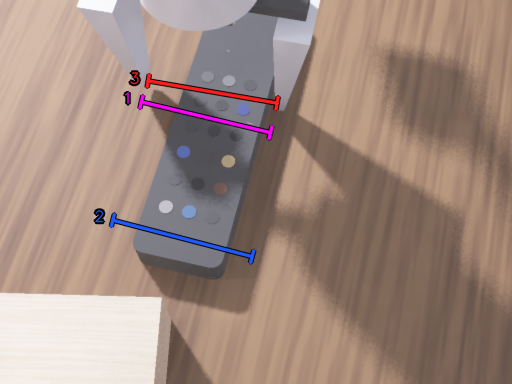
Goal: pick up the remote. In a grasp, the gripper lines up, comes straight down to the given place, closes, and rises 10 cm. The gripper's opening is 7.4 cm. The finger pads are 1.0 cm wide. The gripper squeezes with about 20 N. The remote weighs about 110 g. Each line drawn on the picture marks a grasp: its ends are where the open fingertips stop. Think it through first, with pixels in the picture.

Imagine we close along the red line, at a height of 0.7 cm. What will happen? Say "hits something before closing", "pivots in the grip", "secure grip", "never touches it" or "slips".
Open fingertips: [148, 80] and [277, 103]
Way in: clear.
The fingers overlap it by 1.1 cm from their tips.
Width at the pads: 4.5 cm
Once gripped, the pads press on it head-on.
Weight: about 110 g
Center of mass: [220, 120], 1.9 cm horizontally from the middle of where it's gripped
The pads can hold that.
Answer: secure grip
